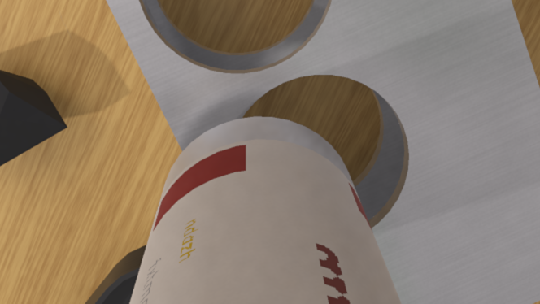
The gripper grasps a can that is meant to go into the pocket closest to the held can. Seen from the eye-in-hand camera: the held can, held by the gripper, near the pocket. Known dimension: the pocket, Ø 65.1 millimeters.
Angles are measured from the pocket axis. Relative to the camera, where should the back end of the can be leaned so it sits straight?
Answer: Toward the camera

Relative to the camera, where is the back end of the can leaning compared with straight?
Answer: Away from the camera

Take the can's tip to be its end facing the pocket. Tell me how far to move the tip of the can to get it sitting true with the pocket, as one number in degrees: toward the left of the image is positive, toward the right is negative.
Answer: 2°

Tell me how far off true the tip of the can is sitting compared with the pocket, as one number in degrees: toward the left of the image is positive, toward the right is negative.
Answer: -2°

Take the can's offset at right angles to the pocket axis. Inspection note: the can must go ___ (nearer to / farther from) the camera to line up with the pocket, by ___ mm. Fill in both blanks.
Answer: Nearer to, 3.4 mm

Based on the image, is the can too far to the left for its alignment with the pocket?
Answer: Yes

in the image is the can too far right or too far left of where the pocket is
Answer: too far left

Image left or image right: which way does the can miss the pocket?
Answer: Image left
